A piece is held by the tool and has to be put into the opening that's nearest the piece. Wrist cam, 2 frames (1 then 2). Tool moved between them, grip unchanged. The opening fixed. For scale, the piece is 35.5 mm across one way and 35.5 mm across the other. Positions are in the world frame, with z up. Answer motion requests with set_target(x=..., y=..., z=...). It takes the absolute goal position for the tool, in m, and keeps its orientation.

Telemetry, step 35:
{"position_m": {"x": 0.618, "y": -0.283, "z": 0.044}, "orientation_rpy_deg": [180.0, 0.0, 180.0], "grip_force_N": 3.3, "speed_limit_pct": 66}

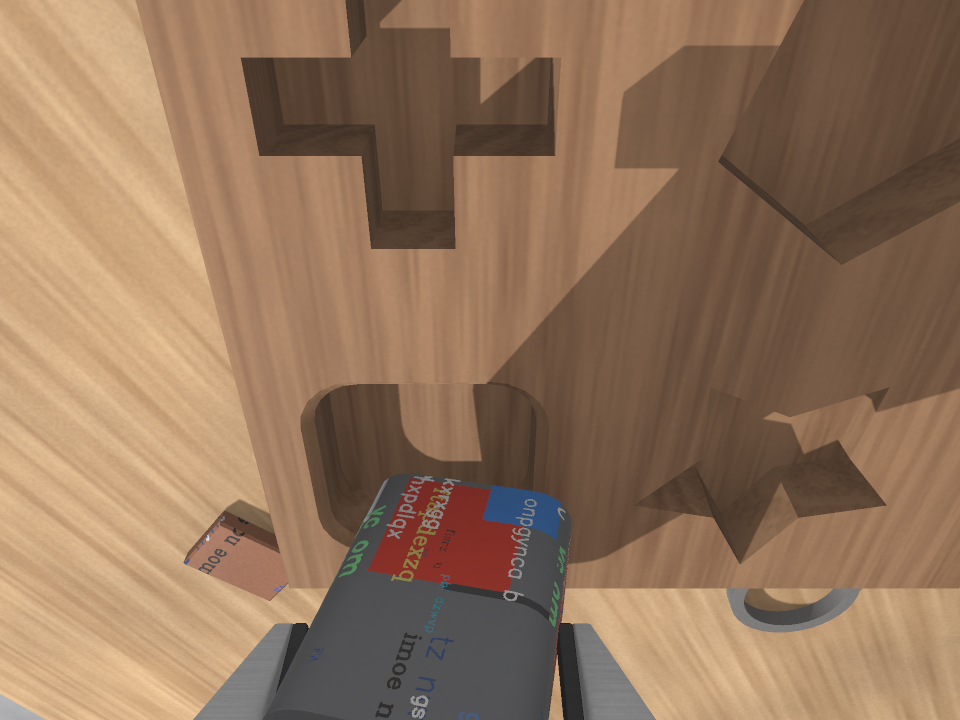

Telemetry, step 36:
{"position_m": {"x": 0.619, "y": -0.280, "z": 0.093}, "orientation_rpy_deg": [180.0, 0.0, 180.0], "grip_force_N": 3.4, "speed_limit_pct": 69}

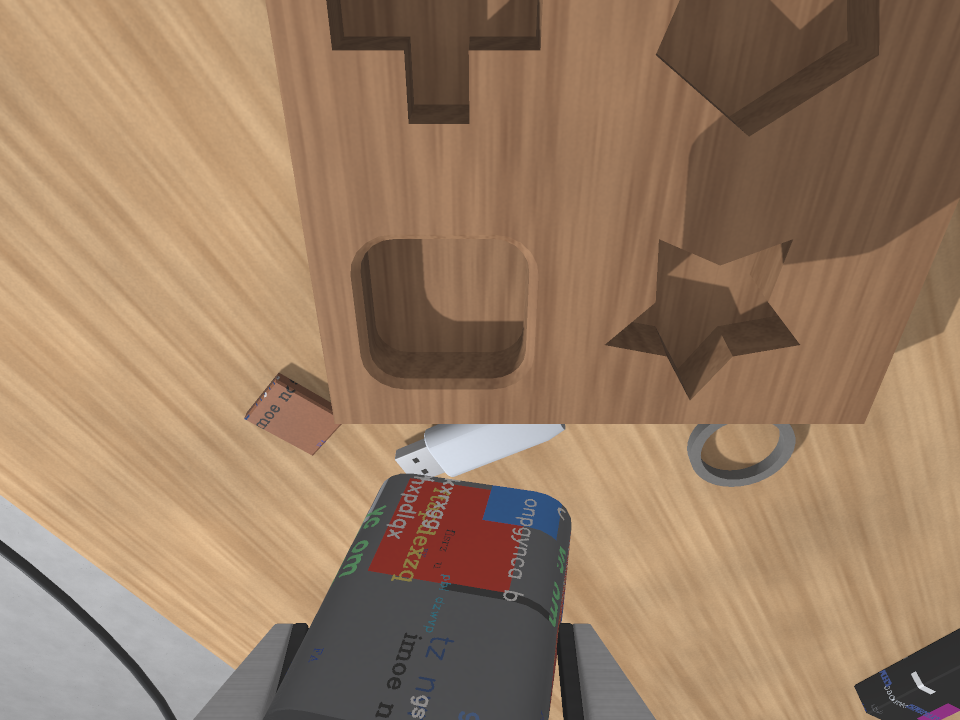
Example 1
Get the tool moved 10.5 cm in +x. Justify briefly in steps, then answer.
Now at {"x": 0.619, "y": -0.280, "z": 0.093}
Move by {"x": 0.105, "y": 0.000, "z": 0.000}
x: 0.619 + 0.105 = 0.724
y: -0.280 + 0.000 = -0.280
z: 0.093 + 0.000 = 0.093
Answer: set_target(x=0.724, y=-0.280, z=0.093)
